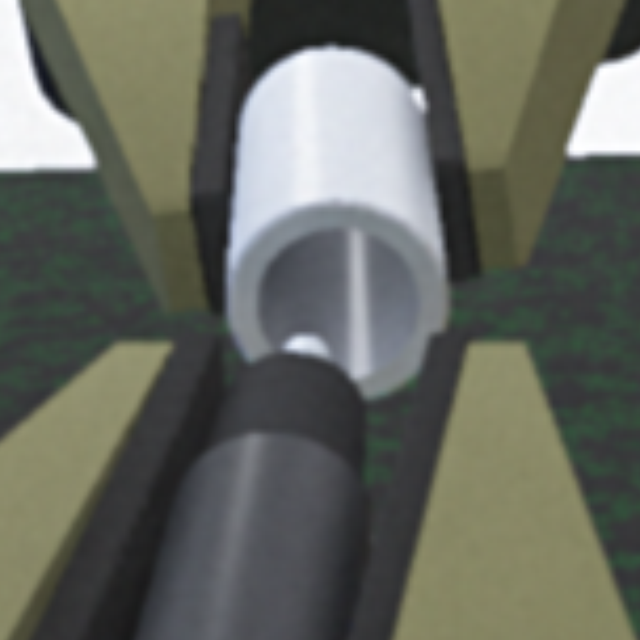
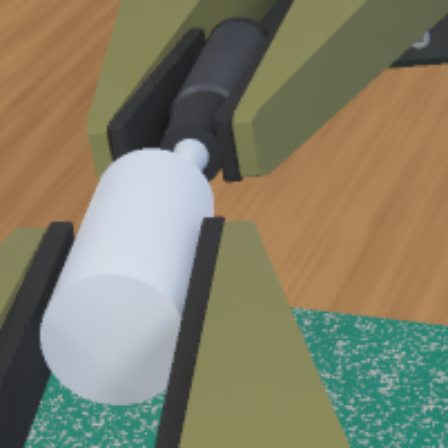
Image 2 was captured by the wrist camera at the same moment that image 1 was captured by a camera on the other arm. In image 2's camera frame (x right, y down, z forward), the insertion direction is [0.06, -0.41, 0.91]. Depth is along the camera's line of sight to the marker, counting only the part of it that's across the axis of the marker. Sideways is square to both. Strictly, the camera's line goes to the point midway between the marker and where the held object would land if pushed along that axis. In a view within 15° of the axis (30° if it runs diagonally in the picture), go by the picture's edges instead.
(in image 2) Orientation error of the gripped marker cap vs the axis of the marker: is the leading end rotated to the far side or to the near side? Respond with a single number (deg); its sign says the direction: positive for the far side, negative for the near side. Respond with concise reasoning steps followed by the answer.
If it were straight, the gripped marker cap would be seen about 25° from end-on
It's seen about 23° from end-on
Its rear end leans 25 - 23 = 2° to the near side, so its leading end points to the far side
So: 2

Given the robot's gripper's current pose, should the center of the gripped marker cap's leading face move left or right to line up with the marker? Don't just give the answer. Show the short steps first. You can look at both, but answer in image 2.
Leading end at x=155, y=204, marker at x=179, y=181
Gap along the axis ≈ 7.1 mm
Pushed straight on, it lands at x=167, y=180
Its miss has a component of 11.2 px left
Scale that way ≈ 9.04 px/mm
Offset = 11.2 / 9.04 = 1.2 mm
So: right

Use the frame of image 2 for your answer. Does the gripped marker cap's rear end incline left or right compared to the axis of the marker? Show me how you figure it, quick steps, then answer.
Leading end at x=155, y=204
30 mm back along its center line: x=116, y=333
If it were straight, that would be at x=90, y=334
The difference has a component of 22.7 px right
At about 11.56 px/mm, that's 22.7 / 11.56 = 2.0 mm
Its rear end leans asin(2.0 / 30) = 4° that way, so its leading end points left
So: right
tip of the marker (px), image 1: x=306, y=357
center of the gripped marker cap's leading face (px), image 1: x=338, y=304
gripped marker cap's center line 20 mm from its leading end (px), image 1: x=335, y=192
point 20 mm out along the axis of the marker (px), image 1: x=330, y=231
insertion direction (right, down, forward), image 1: [0.07, 0.40, -0.91]
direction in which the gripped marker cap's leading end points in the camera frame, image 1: [0.14, 0.39, -0.91]
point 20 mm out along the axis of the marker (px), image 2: x=144, y=254
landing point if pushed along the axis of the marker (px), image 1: x=330, y=352
